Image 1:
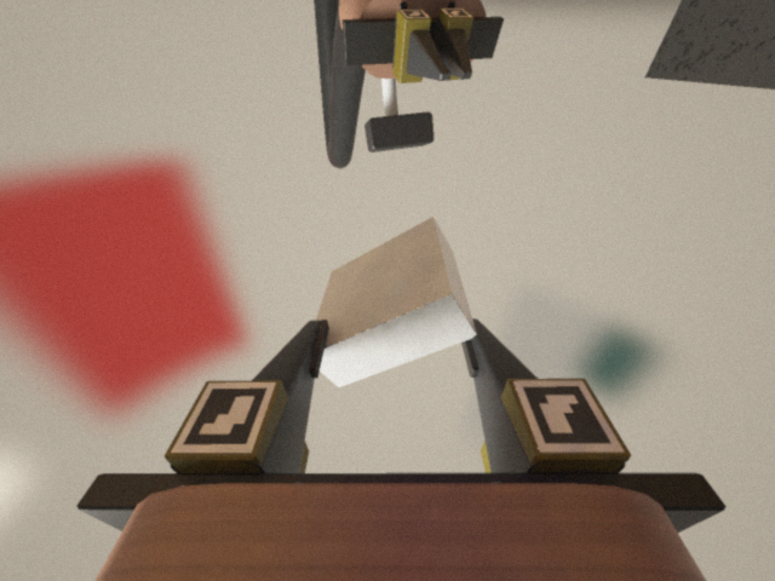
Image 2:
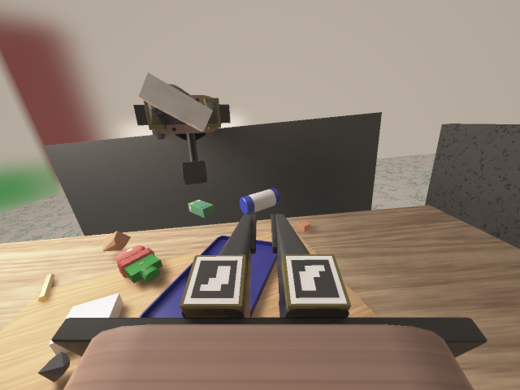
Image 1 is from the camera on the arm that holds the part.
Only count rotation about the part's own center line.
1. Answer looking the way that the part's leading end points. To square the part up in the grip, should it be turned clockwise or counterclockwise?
clockwise
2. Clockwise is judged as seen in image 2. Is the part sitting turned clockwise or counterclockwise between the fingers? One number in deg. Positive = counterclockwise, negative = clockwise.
-31
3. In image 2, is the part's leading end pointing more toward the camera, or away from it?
toward
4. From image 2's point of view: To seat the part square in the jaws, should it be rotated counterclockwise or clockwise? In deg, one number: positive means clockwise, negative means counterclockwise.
-31
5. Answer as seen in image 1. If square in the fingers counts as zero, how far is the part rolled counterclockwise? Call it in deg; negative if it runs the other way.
31
